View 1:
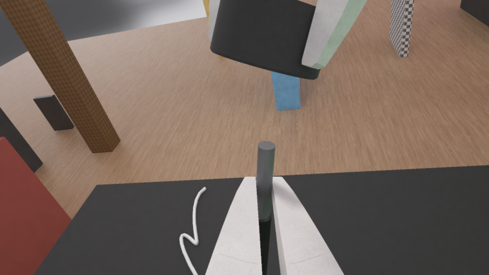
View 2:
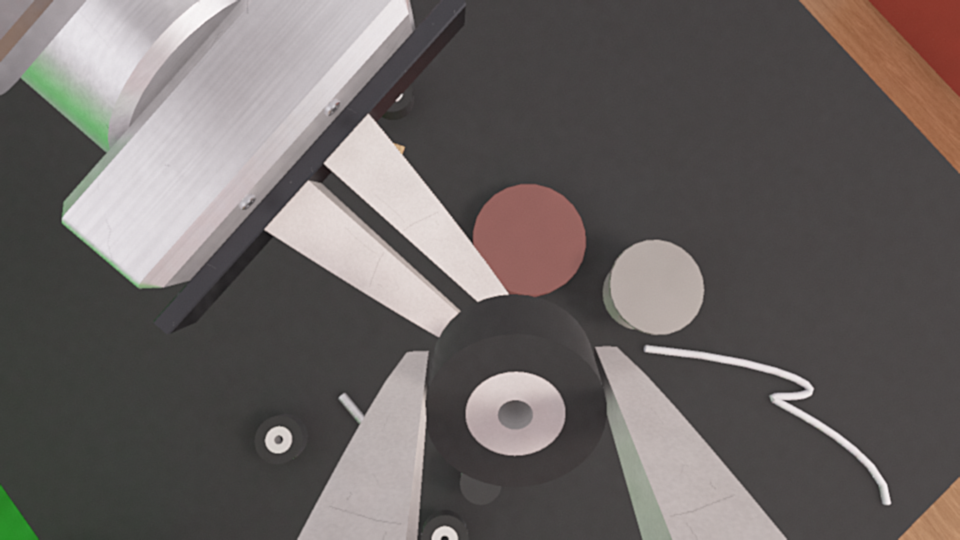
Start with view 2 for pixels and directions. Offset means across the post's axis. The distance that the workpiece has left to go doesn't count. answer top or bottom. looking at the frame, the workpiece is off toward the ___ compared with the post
top
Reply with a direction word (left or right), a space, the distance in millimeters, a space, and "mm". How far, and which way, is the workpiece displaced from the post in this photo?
right 0.9 mm
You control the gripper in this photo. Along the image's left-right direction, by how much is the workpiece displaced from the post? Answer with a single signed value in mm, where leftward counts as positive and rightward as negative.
-0.9 mm
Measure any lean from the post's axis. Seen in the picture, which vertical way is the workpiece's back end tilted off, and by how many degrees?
Down, 18°
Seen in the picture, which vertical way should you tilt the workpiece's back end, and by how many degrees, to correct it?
Up, 18°
